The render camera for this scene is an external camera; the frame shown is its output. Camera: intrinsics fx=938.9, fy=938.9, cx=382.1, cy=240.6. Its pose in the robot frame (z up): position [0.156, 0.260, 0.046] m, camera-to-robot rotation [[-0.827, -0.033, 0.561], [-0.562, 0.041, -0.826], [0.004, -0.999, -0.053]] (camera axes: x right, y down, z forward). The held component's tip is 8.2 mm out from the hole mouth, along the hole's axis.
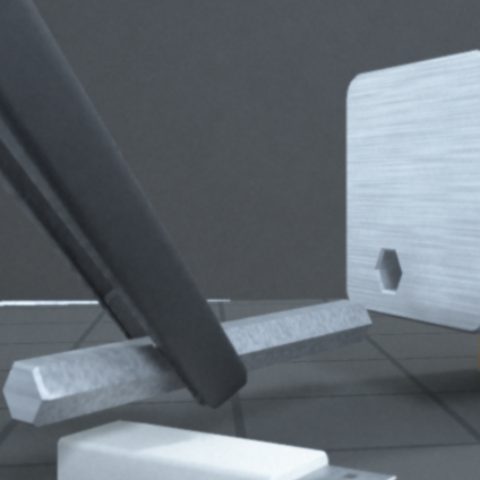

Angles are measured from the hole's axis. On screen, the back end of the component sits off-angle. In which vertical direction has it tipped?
Down
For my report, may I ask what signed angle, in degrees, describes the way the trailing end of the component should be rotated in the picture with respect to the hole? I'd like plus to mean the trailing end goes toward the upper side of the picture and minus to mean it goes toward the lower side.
+4°
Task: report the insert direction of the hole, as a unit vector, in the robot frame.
[-0.40, -0.91, 0.00]
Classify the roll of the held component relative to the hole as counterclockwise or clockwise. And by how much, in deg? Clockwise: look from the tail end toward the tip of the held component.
Clockwise, 3°
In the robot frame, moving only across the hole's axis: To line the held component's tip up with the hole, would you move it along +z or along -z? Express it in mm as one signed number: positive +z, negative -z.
+10.2
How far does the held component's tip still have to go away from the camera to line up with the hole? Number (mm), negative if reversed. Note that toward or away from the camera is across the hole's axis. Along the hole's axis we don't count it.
-1.7
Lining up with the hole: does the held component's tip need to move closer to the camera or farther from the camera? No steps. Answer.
Closer
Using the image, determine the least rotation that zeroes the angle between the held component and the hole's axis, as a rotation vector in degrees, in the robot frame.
[1, 0, -26]
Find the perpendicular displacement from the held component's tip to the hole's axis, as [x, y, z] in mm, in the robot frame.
[-0.4, 0.2, 10.2]
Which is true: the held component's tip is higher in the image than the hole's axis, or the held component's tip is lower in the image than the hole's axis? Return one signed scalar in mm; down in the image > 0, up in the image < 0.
+10.0
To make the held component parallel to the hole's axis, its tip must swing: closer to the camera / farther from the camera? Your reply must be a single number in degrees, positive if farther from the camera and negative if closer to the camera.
-26
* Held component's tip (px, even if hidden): (354, 320)
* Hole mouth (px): (388, 271)
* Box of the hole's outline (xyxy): [376, 250, 399, 291]
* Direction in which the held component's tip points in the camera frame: [0.52, -0.05, 0.85]
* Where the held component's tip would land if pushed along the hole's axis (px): (387, 317)
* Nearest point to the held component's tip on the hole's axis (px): (355, 272)
